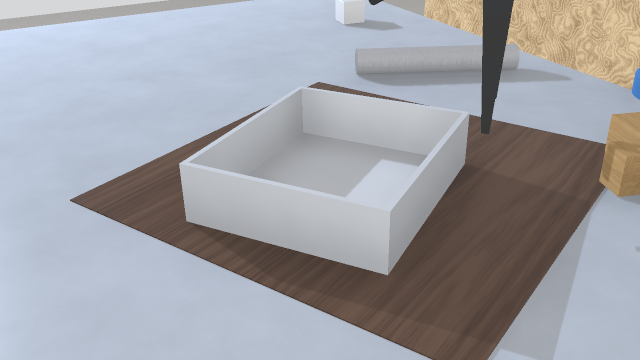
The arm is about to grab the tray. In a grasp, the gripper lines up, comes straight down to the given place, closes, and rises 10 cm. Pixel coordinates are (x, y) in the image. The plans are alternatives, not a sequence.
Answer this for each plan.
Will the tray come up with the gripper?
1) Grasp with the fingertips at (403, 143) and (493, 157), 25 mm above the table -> Yes.
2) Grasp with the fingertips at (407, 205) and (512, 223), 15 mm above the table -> Yes.
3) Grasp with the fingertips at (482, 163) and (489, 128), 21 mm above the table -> No.
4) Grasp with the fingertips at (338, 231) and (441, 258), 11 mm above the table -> Yes.
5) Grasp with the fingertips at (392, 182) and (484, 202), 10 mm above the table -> Yes.
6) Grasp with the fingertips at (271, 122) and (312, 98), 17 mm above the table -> No.
